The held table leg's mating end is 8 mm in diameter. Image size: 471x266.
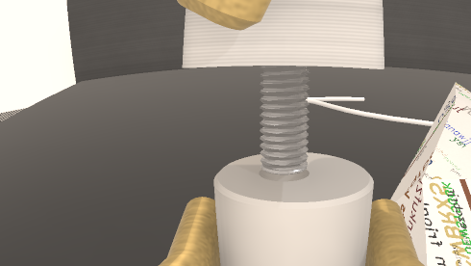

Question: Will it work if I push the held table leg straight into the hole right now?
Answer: Yes. It's lined up and straight, so push it straight in.
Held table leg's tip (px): (284, 167)
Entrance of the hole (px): (284, 172)
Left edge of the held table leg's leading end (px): (261, 167)
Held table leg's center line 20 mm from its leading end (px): (285, 46)
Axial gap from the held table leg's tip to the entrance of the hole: 0.09 cm
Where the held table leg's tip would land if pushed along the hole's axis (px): (284, 172)
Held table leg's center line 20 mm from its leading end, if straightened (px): (285, 46)
